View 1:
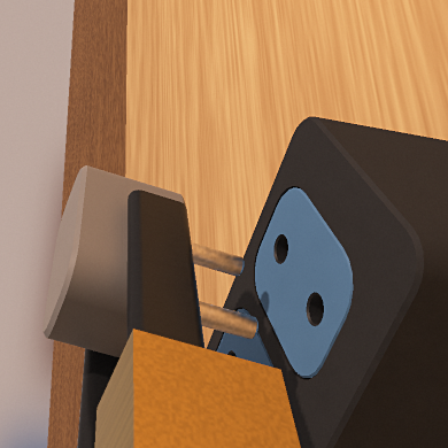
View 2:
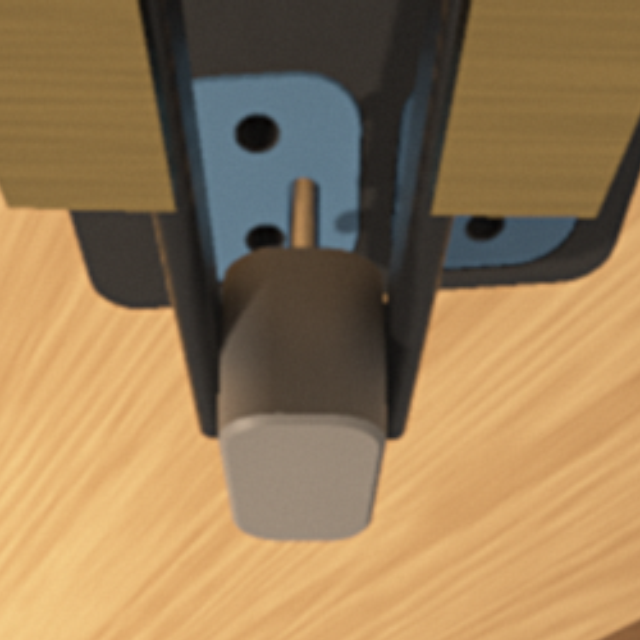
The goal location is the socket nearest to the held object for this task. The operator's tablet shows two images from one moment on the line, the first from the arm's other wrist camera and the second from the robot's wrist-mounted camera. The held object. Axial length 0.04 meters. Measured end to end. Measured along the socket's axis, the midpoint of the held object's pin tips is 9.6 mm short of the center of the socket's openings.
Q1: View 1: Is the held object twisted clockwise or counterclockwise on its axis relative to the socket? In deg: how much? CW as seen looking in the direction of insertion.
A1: 1° clockwise
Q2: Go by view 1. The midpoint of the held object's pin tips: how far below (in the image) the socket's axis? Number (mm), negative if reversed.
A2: 4.9
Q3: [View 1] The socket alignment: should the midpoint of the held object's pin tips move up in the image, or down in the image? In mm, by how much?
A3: 4.9 mm up
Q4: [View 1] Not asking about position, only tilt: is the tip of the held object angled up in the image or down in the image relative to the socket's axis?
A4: down
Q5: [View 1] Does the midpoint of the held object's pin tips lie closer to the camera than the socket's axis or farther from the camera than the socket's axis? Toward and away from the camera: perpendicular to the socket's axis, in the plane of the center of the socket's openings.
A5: farther
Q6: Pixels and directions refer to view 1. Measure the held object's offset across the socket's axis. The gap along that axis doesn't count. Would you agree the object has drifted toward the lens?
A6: No
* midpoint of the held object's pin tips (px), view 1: (247, 296)
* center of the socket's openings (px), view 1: (296, 277)
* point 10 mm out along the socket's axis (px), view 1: (253, 272)
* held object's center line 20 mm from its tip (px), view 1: (156, 269)
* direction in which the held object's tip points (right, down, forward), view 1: [0.94, 0.30, 0.13]
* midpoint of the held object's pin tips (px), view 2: (303, 232)
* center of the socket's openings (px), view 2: (261, 190)
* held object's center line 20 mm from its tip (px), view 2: (302, 358)
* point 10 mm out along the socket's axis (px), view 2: (265, 241)
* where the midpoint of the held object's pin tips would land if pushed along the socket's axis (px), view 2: (299, 183)
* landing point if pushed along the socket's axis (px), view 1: (289, 300)
